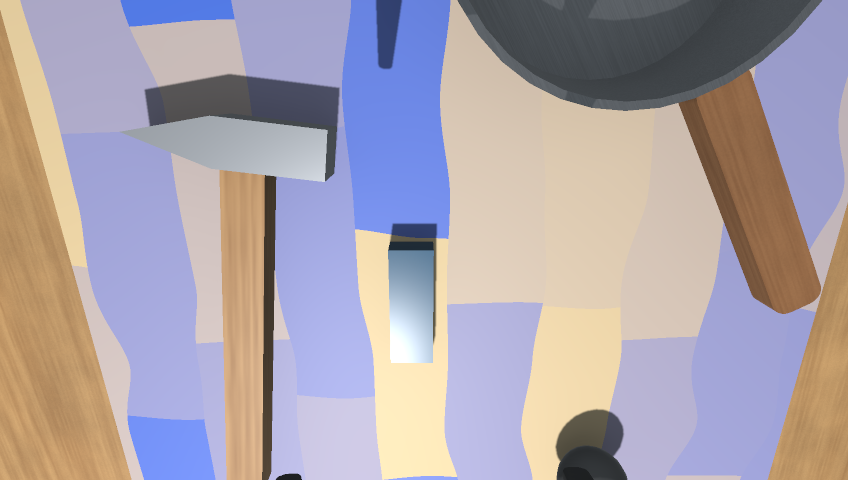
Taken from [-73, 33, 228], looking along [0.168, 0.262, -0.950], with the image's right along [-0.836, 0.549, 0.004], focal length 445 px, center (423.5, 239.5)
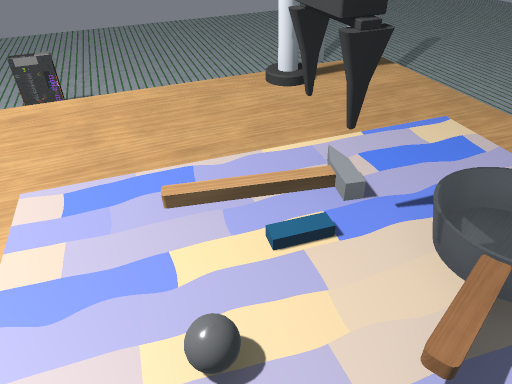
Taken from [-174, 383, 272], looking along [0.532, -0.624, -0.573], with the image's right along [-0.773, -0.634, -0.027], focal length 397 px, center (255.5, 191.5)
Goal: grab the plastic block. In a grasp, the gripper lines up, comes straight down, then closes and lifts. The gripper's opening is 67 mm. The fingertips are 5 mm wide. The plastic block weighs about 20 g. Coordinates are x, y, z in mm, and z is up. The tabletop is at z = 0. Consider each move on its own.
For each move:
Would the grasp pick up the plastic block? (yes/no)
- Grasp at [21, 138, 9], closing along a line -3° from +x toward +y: no
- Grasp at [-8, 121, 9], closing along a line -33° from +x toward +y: yes
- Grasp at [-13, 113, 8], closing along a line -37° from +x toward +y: yes
